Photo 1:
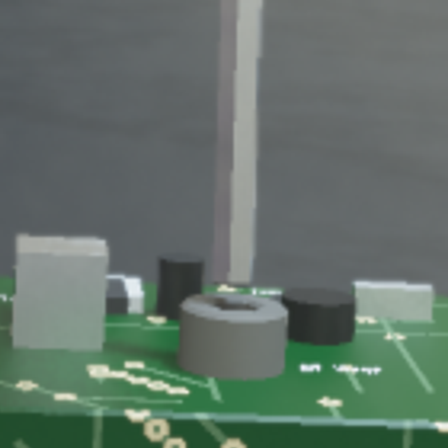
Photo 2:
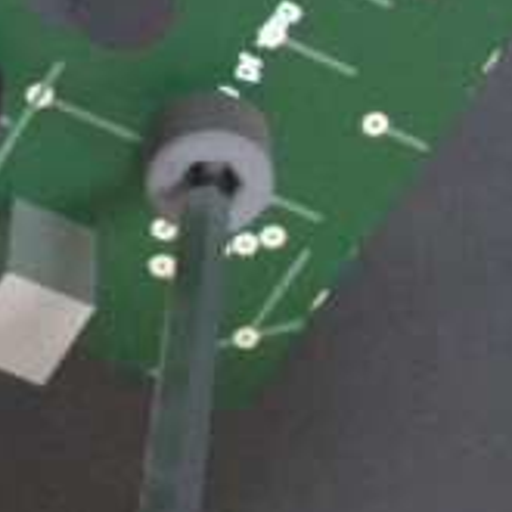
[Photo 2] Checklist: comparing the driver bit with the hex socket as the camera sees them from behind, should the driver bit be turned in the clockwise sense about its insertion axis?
Yes
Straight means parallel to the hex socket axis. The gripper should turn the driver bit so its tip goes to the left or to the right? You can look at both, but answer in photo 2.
So the tip goes to the left.
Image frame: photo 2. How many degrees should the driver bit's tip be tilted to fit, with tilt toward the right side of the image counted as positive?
-6°
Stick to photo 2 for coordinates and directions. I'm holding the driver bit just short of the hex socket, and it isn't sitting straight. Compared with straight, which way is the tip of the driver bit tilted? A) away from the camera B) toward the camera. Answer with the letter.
A
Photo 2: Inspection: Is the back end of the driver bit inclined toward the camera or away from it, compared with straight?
The back end is inclined 2° toward the camera.
